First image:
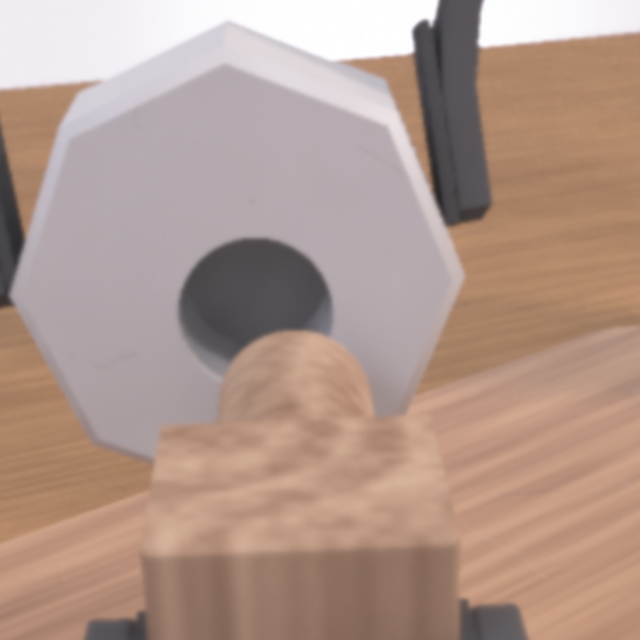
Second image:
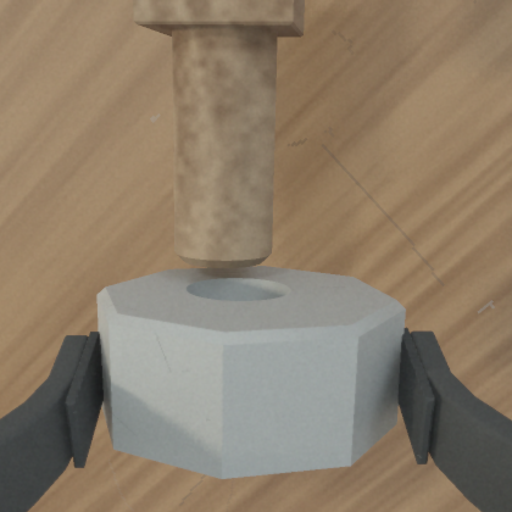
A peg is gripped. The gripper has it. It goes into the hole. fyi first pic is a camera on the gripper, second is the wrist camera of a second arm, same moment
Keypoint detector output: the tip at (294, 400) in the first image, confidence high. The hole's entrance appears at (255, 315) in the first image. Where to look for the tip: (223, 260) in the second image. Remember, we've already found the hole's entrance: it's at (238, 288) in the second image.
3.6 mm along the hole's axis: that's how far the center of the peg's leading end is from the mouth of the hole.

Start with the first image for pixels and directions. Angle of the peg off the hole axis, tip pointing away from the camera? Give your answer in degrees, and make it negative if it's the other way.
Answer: 0

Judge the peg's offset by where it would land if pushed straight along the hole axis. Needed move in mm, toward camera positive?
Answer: 11 mm

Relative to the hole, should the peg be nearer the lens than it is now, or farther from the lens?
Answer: Nearer
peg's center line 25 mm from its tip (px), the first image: (297, 468)
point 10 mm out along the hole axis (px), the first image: (254, 338)
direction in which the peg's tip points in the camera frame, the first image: [0.00, -0.48, 0.88]
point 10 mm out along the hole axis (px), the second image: (239, 240)
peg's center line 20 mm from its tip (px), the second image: (224, 166)
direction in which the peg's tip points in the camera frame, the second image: [-0.01, 0.95, 0.31]
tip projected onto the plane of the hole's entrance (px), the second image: (223, 277)
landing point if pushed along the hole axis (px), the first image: (294, 391)
